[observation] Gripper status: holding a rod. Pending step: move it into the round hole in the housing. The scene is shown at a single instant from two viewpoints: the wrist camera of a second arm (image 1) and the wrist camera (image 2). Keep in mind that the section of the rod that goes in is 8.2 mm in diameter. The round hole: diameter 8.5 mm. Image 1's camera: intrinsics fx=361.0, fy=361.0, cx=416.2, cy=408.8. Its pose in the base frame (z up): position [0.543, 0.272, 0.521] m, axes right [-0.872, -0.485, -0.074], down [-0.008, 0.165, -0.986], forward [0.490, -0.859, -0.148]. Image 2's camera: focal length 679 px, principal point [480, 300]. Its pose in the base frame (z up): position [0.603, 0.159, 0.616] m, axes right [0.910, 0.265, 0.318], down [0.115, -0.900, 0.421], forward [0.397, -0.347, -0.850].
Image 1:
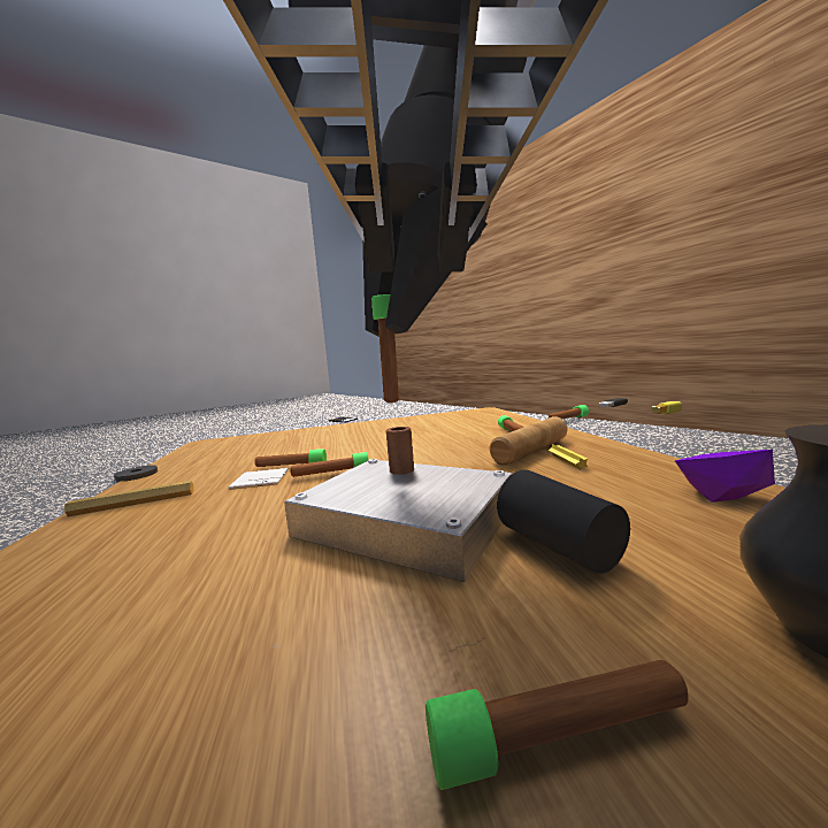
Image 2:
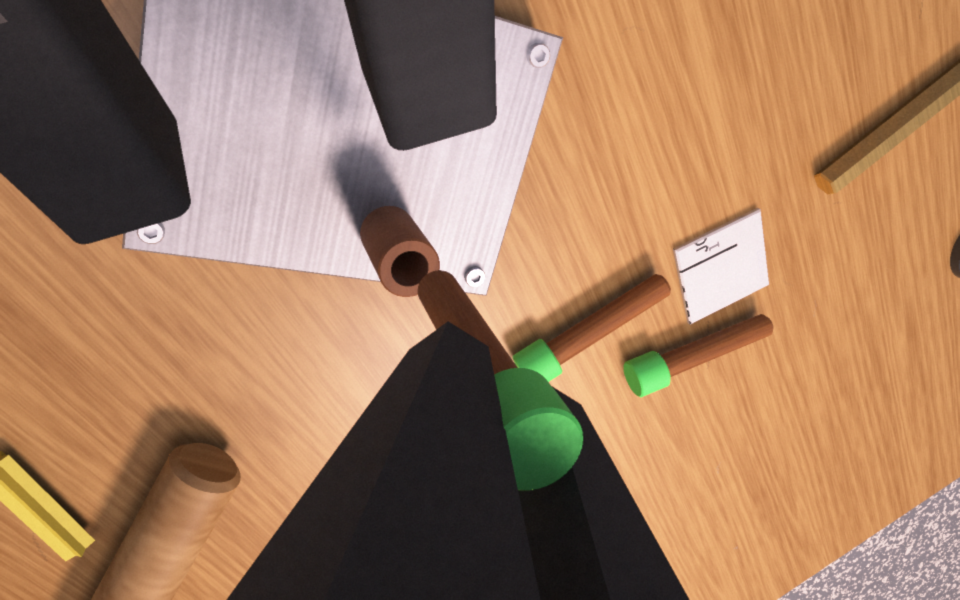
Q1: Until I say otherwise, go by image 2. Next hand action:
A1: Shift the rod 1.9 mm left and 2.1 mm toward the bottom of the picture. Then guide it straight in.
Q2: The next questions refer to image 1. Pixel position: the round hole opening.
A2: [398, 428]
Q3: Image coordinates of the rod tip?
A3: [391, 402]
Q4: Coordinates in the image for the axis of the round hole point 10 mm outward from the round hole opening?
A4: [396, 410]
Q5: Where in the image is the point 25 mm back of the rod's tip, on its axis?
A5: [388, 354]
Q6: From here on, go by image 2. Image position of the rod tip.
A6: [436, 287]
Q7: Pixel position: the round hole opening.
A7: [409, 268]
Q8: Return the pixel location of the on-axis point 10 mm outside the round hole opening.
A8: [421, 287]
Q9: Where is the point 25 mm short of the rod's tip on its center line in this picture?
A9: [472, 345]
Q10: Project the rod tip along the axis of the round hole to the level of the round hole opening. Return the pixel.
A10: [418, 258]
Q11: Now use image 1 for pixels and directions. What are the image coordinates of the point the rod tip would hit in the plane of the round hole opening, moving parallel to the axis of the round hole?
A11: [394, 429]
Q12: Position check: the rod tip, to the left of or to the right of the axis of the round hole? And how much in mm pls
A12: 2.4 mm left
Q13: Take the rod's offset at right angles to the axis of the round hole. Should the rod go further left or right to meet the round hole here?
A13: right
